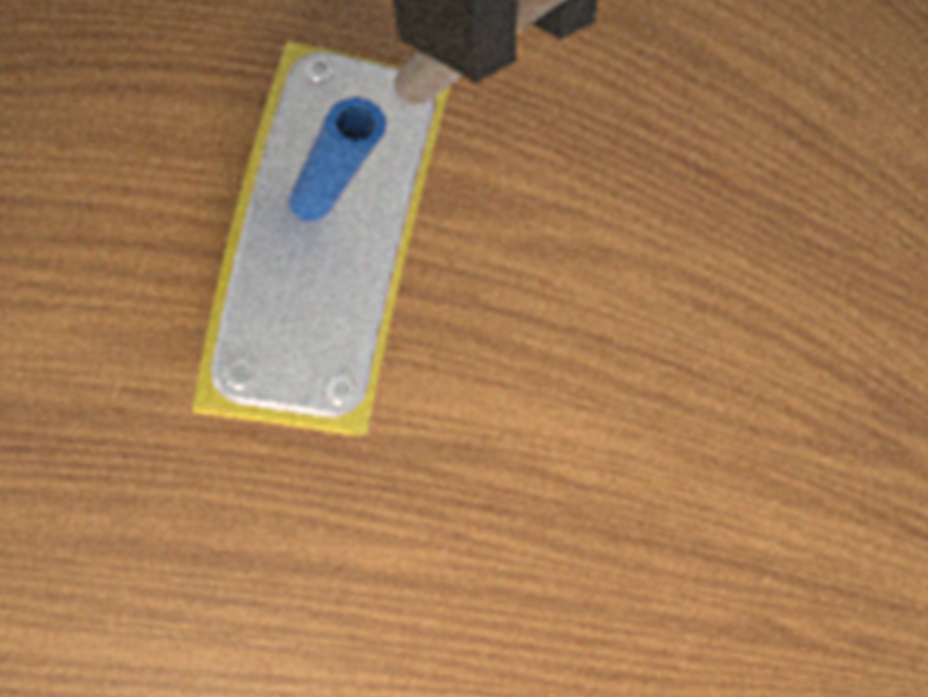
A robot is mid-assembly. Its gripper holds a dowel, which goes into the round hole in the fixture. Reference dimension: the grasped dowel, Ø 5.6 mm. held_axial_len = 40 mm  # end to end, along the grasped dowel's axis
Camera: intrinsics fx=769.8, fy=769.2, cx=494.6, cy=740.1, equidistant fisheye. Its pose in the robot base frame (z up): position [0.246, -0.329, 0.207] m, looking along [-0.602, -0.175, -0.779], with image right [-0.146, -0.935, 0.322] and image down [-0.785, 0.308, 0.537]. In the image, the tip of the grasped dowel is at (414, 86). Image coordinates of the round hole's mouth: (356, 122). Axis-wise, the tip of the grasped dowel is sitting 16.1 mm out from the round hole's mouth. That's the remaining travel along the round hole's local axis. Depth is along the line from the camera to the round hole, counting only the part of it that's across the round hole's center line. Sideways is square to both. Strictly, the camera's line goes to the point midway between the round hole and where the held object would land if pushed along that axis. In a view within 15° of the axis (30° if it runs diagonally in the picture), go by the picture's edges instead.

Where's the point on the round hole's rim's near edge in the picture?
(346, 138)

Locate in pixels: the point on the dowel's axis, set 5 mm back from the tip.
(428, 73)

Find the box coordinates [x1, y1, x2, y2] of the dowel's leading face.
[392, 66, 436, 105]

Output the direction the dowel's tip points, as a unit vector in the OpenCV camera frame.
[-0.40, -0.45, 0.80]

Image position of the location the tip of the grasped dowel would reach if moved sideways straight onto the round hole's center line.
(384, 78)

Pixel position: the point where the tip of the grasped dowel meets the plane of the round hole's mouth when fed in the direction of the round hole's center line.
(383, 128)

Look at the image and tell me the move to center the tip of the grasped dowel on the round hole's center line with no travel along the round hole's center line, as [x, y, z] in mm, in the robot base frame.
[1.6, 3.6, 0.0]

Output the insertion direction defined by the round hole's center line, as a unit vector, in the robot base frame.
[-0.16, 0.08, -0.98]

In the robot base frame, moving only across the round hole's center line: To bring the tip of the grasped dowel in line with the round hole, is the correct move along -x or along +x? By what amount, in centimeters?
+x, 0.16 cm

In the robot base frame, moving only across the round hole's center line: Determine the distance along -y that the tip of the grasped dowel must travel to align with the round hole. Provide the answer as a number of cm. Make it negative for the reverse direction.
-0.36

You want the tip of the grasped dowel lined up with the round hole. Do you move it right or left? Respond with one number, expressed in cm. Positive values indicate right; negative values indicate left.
-0.38

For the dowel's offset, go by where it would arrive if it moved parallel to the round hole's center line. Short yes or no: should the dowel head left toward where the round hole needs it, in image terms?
Yes

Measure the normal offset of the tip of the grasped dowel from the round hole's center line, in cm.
0.39 cm
